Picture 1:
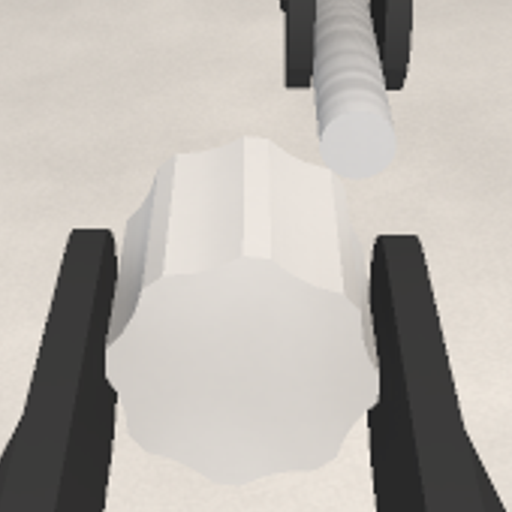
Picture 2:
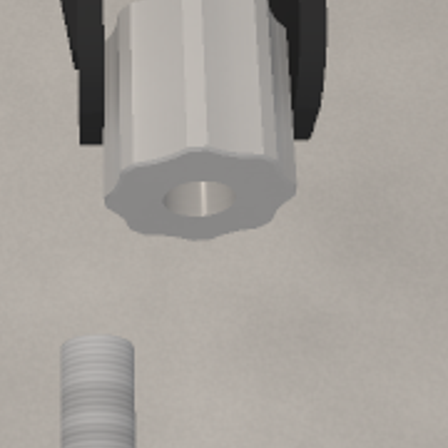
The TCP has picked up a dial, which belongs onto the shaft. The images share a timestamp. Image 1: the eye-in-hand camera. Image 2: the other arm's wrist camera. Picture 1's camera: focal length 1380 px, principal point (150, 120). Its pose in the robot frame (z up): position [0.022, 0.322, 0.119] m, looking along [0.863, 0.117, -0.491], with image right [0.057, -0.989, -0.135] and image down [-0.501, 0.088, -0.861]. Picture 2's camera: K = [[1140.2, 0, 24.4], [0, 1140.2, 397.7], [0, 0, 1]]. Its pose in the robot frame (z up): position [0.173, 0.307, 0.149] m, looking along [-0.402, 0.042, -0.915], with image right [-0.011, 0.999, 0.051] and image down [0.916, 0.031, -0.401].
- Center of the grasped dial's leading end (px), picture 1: (243, 240)
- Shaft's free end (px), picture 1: (357, 145)
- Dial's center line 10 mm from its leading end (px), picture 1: (242, 310)
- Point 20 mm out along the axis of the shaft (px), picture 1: (376, 266)
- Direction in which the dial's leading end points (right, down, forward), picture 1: [0.07, -0.42, 0.90]
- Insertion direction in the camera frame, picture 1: [0.07, -0.44, 0.90]
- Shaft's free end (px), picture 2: (97, 348)
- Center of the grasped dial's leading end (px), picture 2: (199, 199)
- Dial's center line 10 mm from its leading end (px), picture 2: (195, 109)
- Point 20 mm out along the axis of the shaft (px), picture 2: (96, 159)
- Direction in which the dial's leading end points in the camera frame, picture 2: [-0.01, 0.95, -0.32]
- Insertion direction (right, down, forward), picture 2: [-0.02, 0.94, -0.34]
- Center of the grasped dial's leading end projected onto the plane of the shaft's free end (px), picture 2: (205, 349)
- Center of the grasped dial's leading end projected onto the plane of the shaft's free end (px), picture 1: (244, 149)
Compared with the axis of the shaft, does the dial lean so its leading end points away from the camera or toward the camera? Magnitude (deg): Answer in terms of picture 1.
Away, 1°
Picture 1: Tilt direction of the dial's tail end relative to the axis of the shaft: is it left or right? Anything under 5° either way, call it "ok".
ok
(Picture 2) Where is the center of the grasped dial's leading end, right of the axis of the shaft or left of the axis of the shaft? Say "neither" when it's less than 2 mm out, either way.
Right
